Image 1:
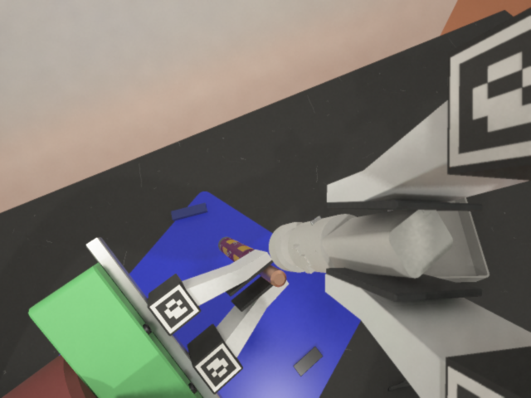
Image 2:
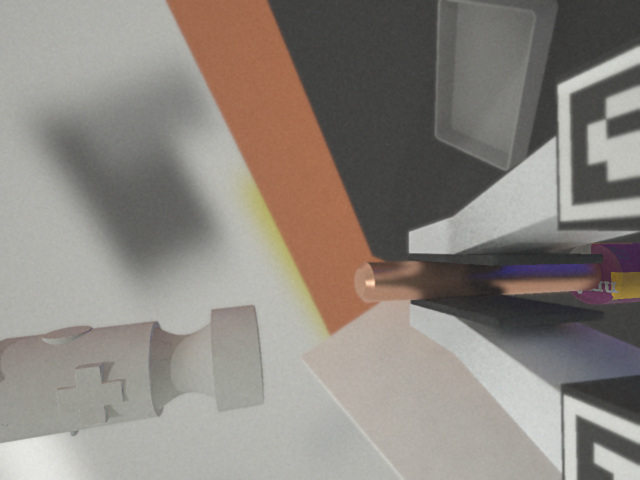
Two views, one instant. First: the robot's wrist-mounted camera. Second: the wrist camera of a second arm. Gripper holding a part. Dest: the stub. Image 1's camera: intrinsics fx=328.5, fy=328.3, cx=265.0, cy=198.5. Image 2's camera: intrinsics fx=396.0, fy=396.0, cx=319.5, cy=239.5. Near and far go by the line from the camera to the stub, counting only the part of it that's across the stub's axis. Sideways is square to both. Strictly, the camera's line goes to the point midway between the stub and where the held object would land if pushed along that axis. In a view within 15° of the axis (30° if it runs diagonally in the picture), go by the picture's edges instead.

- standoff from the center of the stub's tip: 18.0 mm
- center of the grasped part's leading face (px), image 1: (290, 247)

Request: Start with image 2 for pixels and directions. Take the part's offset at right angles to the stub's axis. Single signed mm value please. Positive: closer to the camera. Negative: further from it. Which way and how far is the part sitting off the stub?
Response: -11.2

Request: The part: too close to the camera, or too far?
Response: Too far
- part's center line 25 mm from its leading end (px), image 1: (318, 245)
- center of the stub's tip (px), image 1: (279, 279)

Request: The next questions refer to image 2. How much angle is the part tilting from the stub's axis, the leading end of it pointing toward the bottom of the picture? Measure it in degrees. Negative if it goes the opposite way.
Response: -3
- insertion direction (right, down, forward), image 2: [0.95, 0.00, 0.32]
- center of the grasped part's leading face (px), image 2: (258, 352)

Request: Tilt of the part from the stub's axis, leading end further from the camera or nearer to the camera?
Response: nearer

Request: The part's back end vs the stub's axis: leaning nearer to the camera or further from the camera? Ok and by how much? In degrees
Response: 7° further
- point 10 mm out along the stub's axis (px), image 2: (310, 284)
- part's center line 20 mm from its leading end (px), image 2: (150, 368)
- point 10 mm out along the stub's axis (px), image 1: (286, 283)
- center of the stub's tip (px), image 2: (359, 282)
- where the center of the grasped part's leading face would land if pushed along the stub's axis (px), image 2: (343, 345)
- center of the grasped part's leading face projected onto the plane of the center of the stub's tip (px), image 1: (277, 243)
